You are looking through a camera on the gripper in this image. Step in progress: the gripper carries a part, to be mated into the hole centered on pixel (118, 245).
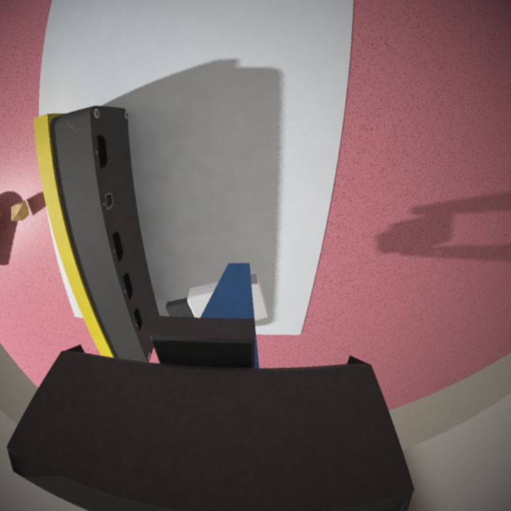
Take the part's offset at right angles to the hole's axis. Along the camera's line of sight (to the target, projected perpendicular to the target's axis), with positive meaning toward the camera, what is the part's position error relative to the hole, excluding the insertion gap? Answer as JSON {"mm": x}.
{"mm": 9.8}
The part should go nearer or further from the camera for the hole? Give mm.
Further, 9.8 mm.
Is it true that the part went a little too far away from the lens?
No
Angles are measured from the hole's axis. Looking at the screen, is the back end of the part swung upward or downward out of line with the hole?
upward
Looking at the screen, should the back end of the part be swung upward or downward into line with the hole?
downward
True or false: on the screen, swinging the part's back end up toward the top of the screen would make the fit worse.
True
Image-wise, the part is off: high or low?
Low
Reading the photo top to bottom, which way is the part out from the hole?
Toward the bottom
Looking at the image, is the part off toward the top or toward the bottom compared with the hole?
It's off toward the bottom of the image.
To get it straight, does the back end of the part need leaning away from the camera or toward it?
Away from the camera
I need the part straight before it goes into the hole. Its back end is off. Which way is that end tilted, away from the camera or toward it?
Toward the camera.
